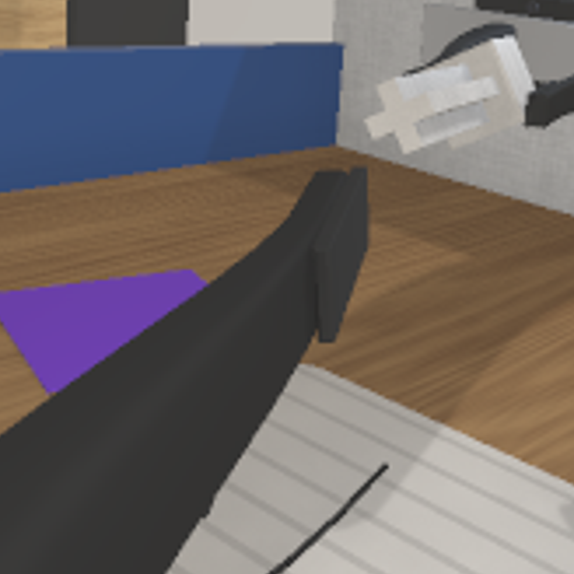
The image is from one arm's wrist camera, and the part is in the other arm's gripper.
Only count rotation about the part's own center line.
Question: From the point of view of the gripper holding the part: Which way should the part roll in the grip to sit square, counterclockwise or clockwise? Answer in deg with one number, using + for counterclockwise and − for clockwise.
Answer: 31
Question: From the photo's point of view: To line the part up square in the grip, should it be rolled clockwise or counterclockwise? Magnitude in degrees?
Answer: clockwise, 31 degrees
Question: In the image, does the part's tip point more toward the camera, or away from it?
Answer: toward
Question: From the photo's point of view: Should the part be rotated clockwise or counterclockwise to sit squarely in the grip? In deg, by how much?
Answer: clockwise, 31 degrees
